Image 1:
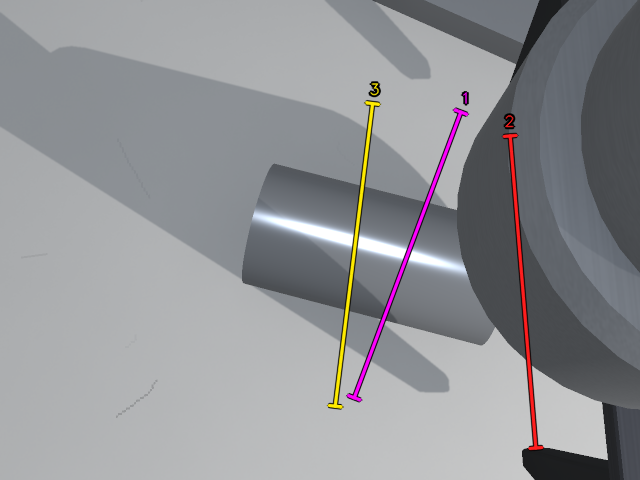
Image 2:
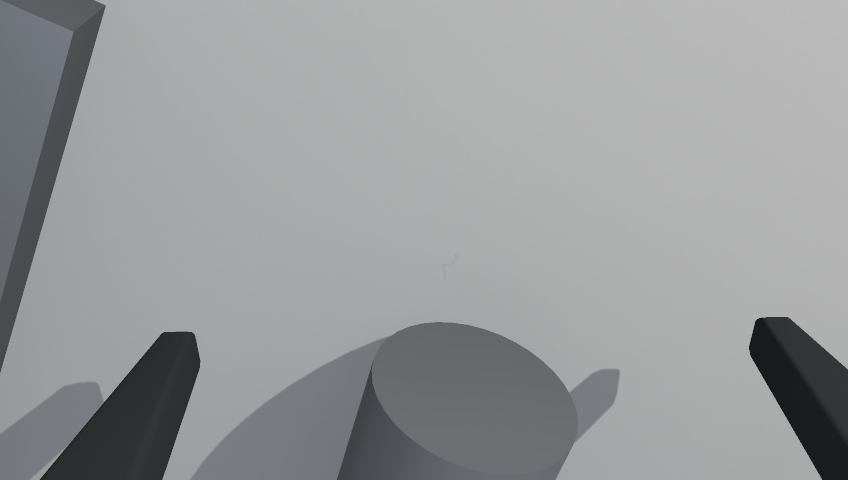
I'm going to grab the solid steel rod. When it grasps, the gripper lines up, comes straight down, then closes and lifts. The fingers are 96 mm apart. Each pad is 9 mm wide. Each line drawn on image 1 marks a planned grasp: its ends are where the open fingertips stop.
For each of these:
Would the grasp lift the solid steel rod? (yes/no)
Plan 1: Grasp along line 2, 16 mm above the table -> no
